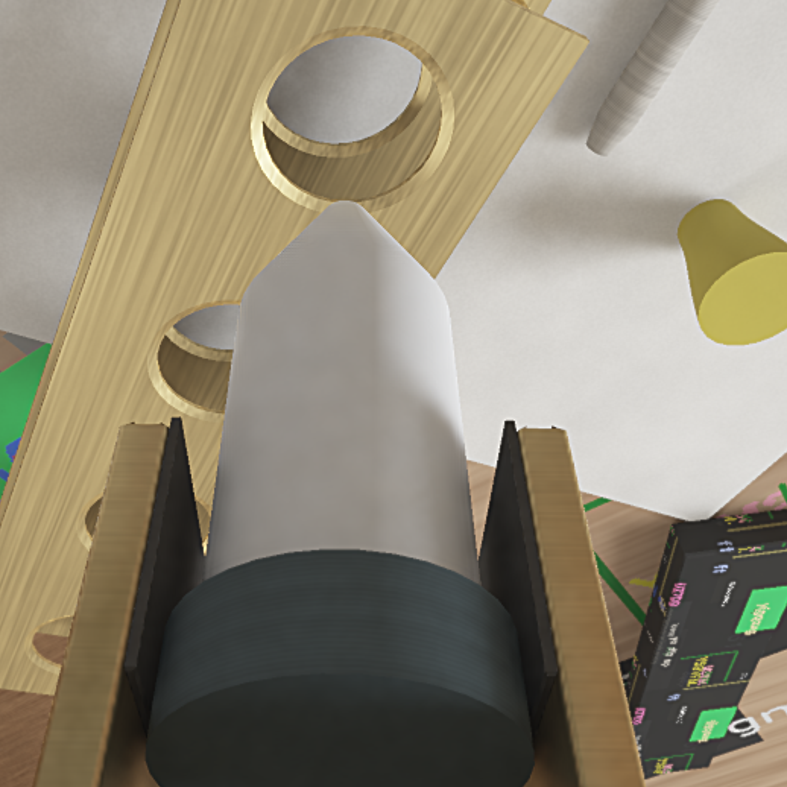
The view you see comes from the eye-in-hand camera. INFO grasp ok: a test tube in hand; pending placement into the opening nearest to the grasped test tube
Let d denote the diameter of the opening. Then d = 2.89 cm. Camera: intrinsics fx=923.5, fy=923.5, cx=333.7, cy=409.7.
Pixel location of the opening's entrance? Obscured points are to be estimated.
(353, 128)

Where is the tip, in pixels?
(344, 220)

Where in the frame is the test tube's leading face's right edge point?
(367, 216)

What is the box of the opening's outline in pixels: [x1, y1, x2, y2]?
[262, 38, 442, 205]

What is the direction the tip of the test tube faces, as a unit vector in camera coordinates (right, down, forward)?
[0.01, -0.71, 0.70]

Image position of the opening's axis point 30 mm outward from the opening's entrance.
(376, 236)

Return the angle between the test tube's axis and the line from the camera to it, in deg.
34°

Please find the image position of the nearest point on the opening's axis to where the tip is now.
(371, 212)

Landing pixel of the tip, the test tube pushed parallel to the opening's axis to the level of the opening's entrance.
(329, 134)

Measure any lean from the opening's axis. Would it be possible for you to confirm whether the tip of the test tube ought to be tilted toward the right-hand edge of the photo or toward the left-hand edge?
It ought to be tilted toward the left-hand edge.

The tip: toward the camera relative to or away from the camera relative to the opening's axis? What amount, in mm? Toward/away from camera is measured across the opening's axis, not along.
0 mm

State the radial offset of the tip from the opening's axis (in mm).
4 mm
